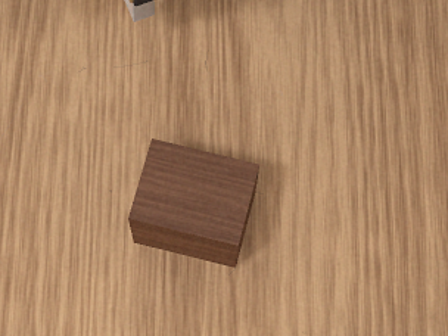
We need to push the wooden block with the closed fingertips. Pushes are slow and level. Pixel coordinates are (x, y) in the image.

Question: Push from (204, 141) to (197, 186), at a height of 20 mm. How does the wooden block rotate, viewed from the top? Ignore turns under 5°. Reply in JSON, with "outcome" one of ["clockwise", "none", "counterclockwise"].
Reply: {"outcome": "none"}
